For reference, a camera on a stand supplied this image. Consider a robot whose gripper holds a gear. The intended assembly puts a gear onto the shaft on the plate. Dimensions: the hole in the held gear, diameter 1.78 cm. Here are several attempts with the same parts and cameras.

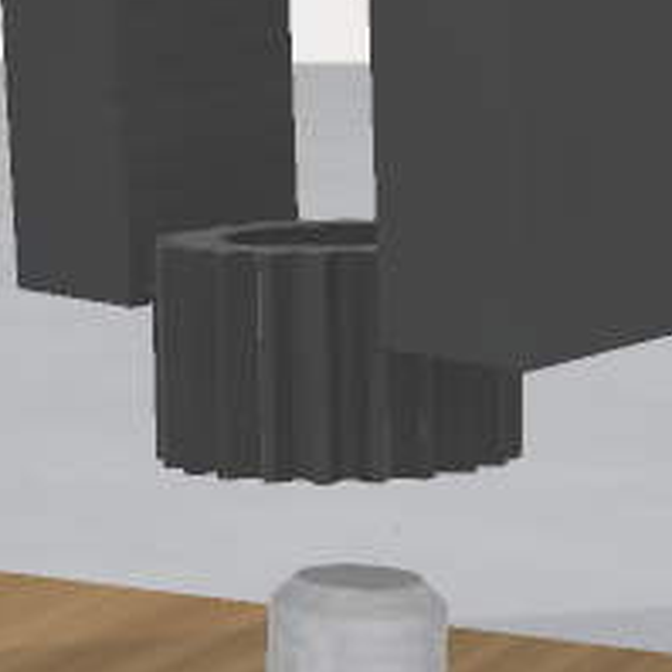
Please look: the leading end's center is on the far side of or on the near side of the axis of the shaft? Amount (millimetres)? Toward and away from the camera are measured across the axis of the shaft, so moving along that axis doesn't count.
1.6 mm to the far side
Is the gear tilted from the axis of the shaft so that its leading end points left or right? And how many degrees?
3 degrees right
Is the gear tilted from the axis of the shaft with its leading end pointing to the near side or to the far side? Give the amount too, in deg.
0 degrees
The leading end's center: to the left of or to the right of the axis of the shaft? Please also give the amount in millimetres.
2.0 mm left
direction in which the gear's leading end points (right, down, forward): [0.04, 0.99, 0.15]

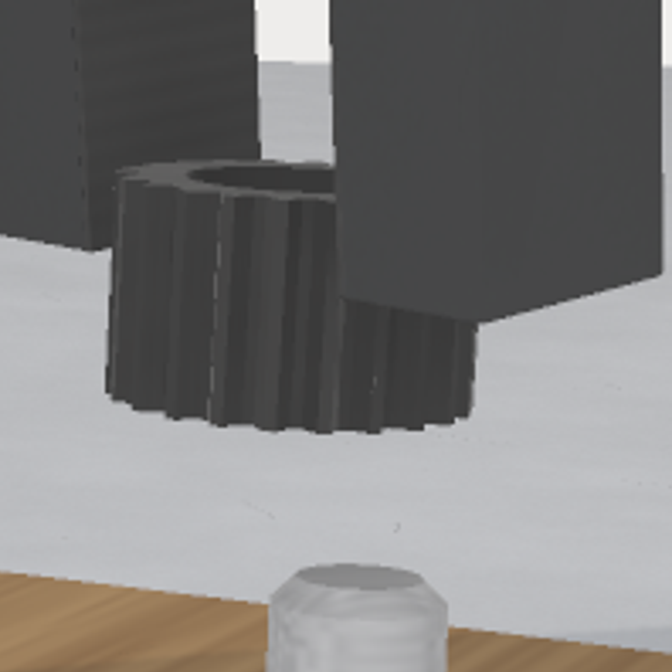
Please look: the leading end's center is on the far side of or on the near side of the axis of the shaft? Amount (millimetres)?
0.0 mm
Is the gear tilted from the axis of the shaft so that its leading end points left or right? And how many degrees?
1 degree left
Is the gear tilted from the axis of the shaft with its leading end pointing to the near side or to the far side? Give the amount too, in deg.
1 degree to the far side
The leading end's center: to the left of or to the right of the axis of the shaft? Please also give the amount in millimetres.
6.1 mm left
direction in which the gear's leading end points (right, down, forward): [-0.03, 0.98, 0.19]

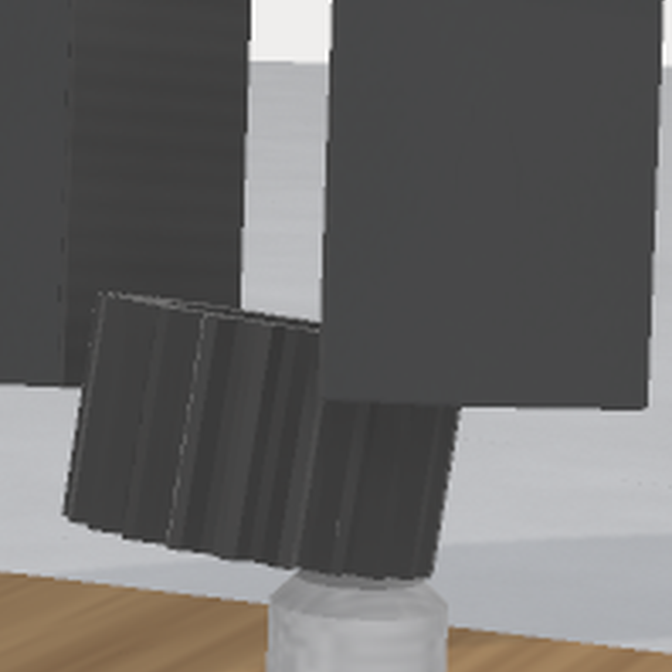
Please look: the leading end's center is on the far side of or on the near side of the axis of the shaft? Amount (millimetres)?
8.1 mm to the near side
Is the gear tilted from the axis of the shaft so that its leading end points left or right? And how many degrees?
7 degrees left
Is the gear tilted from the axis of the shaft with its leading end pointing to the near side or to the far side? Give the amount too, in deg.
6 degrees to the near side
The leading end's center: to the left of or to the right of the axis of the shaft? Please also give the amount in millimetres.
8.7 mm left
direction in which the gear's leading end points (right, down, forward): [-0.15, 0.99, 0.09]

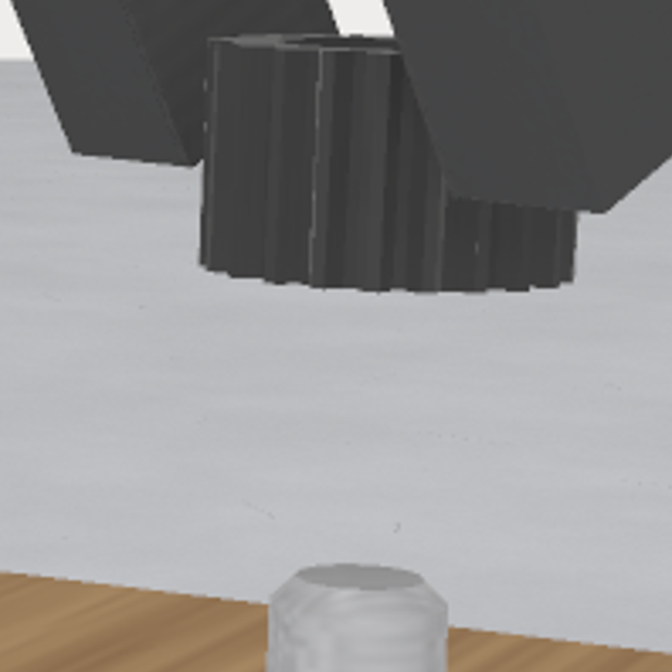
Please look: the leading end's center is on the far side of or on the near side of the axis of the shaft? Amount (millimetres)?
1.8 mm to the near side
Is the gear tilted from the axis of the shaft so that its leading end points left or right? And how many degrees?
0 degrees
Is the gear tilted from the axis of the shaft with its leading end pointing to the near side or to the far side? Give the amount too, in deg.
0 degrees
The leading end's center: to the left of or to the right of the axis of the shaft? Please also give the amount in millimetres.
1.0 mm right
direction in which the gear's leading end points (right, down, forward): [-0.02, 0.99, 0.17]
